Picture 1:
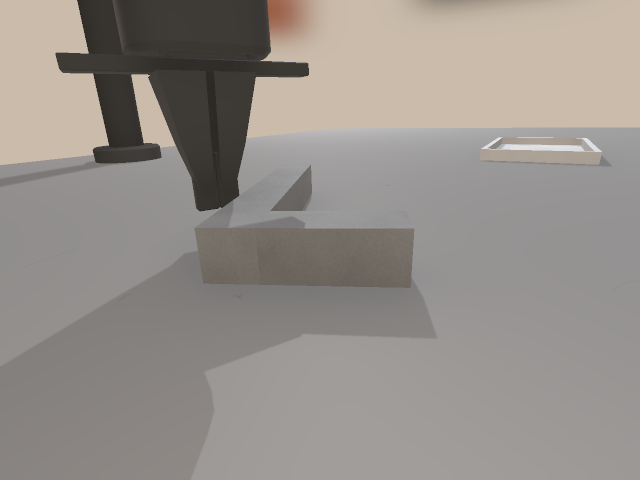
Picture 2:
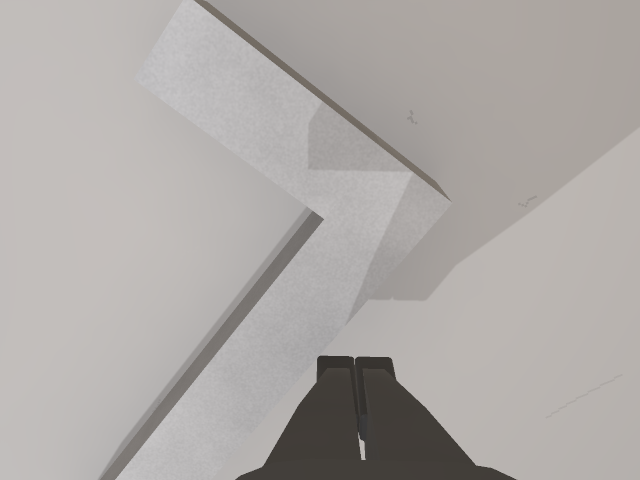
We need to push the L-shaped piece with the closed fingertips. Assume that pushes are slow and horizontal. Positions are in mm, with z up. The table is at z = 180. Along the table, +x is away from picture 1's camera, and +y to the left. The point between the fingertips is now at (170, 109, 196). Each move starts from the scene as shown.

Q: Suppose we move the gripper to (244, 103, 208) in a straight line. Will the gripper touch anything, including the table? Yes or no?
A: No

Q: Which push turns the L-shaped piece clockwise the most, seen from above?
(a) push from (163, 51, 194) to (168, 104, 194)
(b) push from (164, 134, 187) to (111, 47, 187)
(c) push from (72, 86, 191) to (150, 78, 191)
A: (a)

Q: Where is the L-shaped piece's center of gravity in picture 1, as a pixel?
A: (286, 211)

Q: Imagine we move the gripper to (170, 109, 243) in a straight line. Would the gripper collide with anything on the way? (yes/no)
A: no

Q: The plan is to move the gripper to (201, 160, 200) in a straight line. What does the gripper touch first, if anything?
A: Nothing

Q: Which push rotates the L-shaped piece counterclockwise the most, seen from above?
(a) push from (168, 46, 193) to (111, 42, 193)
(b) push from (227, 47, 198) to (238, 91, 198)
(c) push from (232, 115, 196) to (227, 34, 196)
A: (b)
